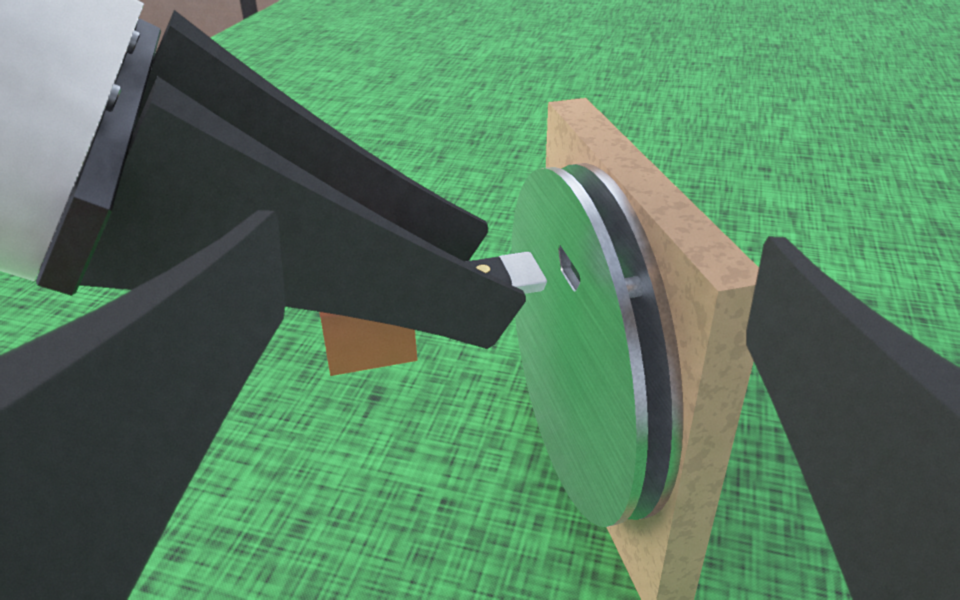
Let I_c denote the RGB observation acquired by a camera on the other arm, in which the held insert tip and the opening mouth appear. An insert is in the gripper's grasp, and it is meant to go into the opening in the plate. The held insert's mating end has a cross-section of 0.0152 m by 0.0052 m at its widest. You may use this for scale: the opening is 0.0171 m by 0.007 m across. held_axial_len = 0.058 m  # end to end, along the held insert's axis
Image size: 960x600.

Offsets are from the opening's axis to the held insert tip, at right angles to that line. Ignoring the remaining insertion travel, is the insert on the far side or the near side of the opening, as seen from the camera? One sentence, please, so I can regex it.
It is on the near side.

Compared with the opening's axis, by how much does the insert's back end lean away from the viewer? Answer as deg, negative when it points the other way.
0

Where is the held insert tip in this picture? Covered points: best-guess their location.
(537, 273)

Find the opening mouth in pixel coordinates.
(568, 270)

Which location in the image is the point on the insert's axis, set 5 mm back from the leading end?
(520, 276)

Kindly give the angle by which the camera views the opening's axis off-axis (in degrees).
72°

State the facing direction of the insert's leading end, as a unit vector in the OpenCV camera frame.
[0.97, -0.16, 0.20]

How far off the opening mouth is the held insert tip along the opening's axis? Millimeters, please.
9.2 mm

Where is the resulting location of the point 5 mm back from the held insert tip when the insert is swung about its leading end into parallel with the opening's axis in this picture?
(520, 276)

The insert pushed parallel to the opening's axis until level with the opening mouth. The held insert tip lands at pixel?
(570, 268)
